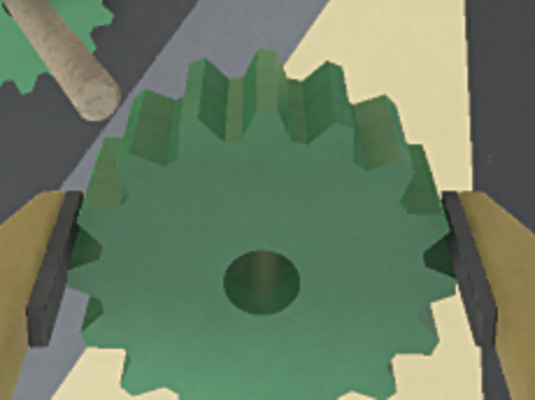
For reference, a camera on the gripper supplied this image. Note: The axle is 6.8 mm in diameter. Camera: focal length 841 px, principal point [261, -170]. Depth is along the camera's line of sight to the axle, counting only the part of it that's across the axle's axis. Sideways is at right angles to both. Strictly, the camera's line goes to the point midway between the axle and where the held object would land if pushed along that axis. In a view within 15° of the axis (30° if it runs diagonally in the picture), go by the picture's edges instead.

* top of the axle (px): [100, 101]
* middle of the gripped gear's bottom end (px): [261, 205]
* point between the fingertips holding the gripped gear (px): [261, 204]
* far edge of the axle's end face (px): [110, 112]
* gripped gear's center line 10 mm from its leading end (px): [261, 268]
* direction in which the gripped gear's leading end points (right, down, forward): [0.00, -0.24, 0.97]
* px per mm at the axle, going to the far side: 5.7
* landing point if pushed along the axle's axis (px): [149, 83]
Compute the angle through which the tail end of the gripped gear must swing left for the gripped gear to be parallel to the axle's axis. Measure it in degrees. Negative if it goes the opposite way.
-27
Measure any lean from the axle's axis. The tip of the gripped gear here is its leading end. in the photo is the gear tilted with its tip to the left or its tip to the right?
right
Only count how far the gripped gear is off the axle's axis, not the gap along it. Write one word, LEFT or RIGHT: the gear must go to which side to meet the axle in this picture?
LEFT
